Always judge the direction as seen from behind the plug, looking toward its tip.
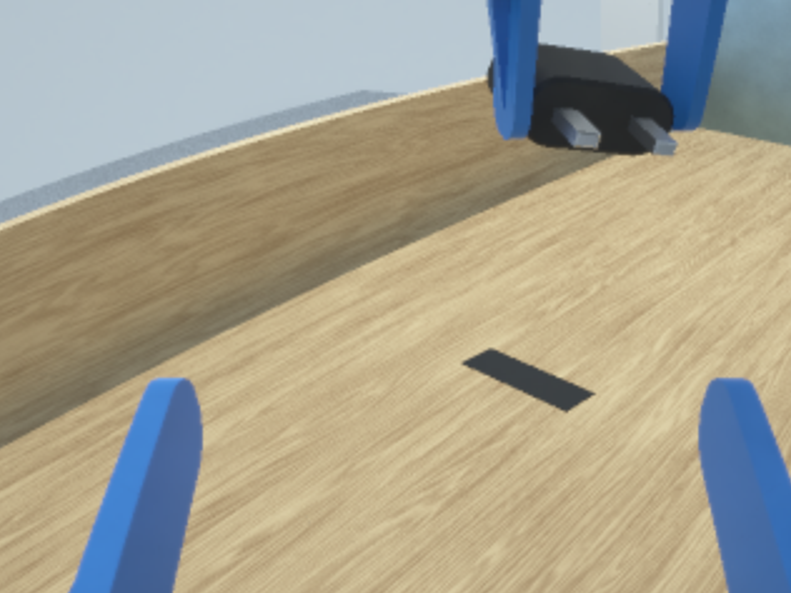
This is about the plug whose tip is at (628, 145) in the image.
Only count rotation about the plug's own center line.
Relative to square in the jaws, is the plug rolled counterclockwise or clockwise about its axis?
counterclockwise

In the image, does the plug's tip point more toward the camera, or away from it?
toward
